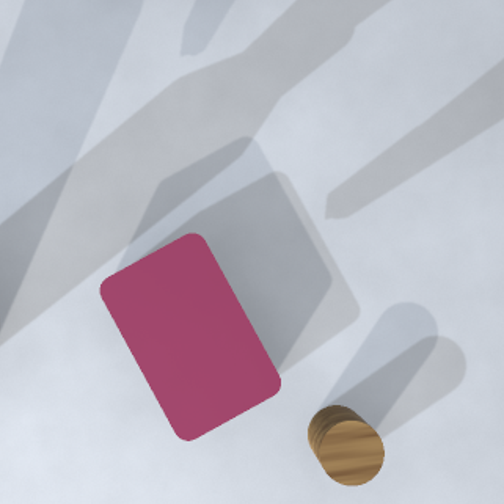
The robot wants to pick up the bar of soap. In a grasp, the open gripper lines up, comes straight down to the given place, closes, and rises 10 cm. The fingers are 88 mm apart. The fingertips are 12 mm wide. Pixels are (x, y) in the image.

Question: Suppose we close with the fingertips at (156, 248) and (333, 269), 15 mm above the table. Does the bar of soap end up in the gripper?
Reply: No
